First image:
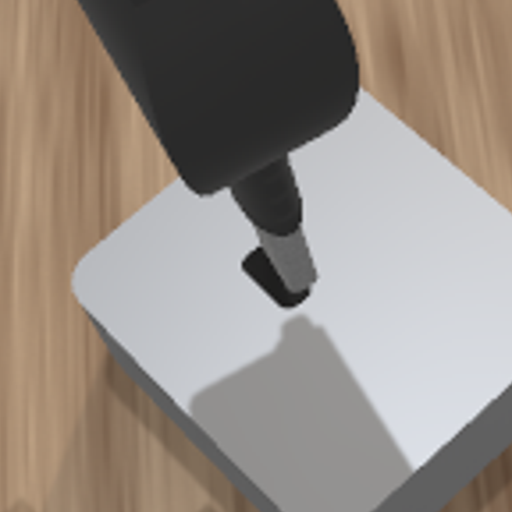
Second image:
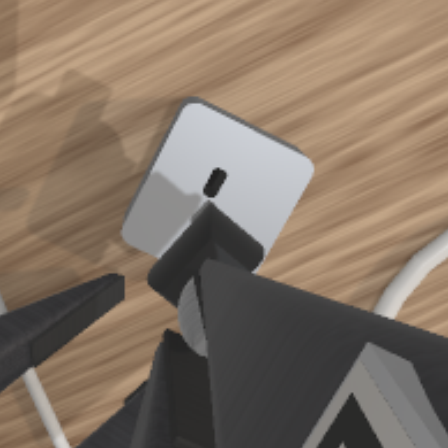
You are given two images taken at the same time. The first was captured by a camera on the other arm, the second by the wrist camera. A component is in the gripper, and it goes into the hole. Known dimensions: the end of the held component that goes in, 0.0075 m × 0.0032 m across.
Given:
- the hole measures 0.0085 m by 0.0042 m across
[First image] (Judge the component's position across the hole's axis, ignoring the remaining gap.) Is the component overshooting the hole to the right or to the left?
right
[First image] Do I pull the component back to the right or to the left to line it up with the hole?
left
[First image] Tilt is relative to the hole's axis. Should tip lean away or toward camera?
toward
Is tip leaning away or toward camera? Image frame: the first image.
away
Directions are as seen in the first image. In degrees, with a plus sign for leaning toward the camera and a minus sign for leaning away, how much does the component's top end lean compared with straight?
+2°
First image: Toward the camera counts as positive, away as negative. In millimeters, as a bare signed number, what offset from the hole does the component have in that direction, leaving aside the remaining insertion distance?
6.0
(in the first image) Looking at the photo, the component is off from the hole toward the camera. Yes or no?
Yes
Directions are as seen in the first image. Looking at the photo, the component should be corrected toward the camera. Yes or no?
No
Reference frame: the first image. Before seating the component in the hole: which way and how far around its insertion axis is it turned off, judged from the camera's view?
clockwise 13°
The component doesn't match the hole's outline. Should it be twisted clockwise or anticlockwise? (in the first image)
anticlockwise
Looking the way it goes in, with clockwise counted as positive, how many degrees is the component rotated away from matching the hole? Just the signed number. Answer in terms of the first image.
+13
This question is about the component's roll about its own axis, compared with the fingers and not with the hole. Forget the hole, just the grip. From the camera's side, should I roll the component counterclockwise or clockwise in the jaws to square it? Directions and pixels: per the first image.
counterclockwise
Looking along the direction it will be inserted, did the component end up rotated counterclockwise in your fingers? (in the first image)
No
